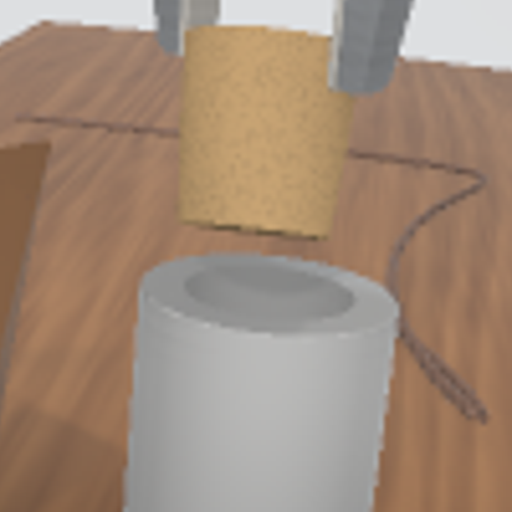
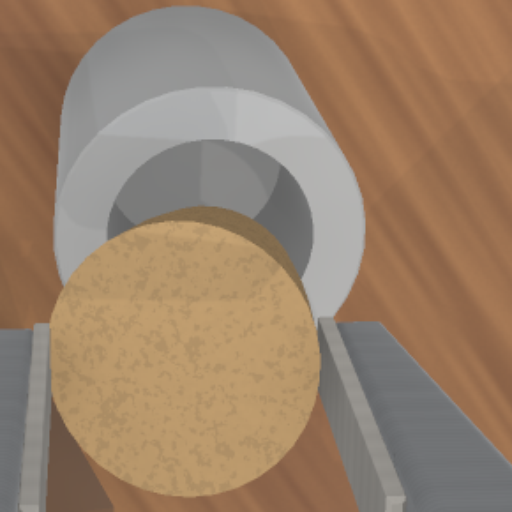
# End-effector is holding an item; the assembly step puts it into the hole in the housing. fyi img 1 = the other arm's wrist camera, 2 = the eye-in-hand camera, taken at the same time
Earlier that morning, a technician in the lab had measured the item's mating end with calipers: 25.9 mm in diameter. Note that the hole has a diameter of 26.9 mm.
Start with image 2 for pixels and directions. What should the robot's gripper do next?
Tilt the item's rear end 7° to the right and 17° away from the viewer, pivoting on its leading end. Move the item 2.2 mm to the right and 3.6 mm toward the viewer. Then guide it straight in.
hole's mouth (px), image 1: [270, 291]
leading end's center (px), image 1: [253, 231]
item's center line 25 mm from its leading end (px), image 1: [271, 69]
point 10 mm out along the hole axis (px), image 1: [276, 229]
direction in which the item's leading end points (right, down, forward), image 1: [-0.11, 0.99, 0.01]
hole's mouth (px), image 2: [210, 237]
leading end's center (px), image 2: [205, 300]
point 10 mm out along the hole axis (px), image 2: [217, 270]
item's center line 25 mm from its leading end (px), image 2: [185, 349]
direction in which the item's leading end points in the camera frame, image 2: [0.15, 0.00, 0.99]
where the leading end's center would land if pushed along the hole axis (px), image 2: [198, 266]
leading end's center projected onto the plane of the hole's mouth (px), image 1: [247, 293]
